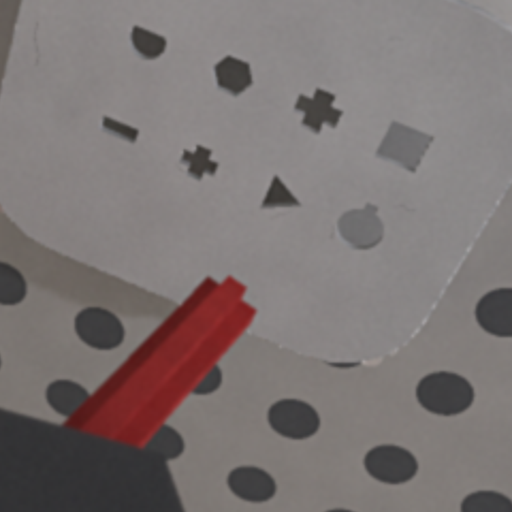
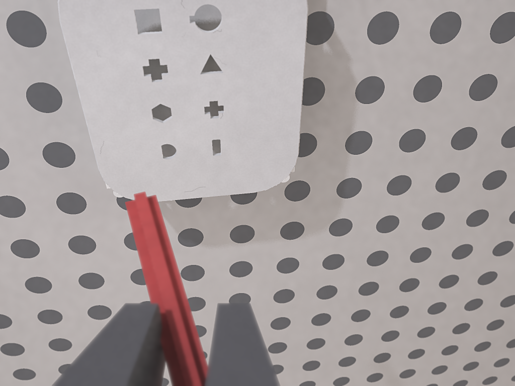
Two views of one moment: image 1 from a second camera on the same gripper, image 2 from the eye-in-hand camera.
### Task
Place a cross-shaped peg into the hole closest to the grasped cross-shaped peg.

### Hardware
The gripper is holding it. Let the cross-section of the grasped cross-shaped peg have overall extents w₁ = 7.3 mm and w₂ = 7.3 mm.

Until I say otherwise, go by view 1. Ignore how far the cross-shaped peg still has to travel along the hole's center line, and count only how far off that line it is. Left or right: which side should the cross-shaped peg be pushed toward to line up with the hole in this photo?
right
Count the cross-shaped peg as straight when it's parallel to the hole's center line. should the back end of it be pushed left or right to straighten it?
right
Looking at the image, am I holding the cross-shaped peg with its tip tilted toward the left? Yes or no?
No
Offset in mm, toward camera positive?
3 mm
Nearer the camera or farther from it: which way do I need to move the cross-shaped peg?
Farther from it.
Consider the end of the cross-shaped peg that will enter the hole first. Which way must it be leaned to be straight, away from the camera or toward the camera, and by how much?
Away from the camera, 11°
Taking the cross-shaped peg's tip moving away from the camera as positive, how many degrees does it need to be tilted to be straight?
11°
